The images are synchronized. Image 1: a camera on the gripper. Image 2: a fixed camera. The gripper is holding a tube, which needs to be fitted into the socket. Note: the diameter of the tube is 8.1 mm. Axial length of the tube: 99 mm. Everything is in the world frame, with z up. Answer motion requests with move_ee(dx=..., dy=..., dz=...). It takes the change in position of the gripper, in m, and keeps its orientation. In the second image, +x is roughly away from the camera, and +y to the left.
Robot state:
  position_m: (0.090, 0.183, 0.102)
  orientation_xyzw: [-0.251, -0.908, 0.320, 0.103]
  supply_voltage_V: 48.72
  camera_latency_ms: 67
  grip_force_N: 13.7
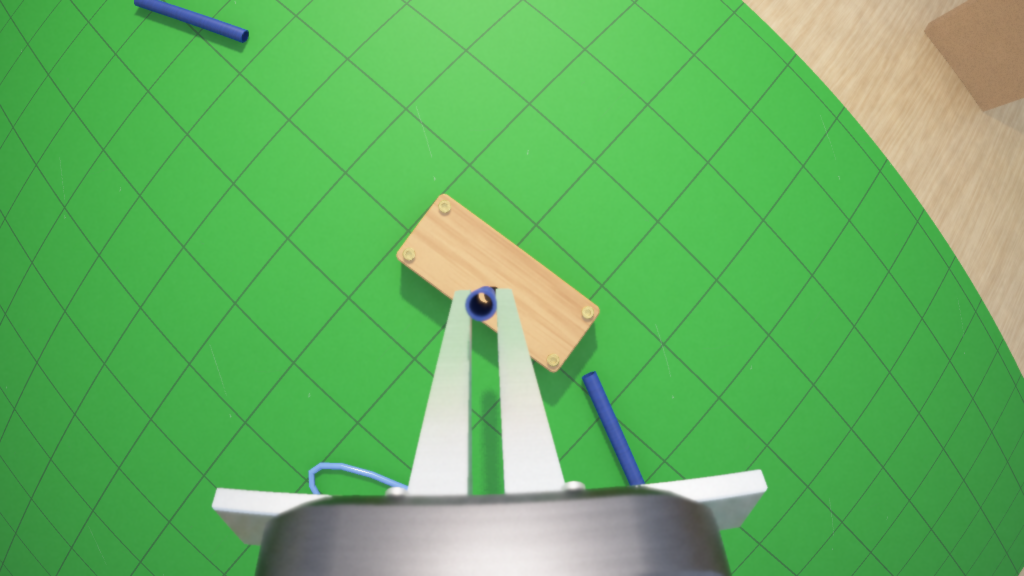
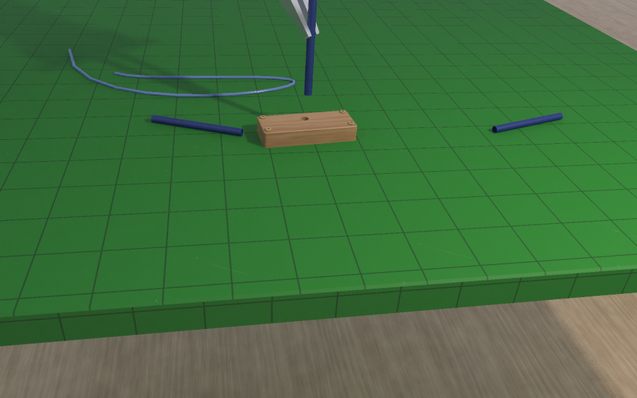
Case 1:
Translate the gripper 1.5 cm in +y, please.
move_ee(dx=0.000, dy=0.015, dz=0.000)
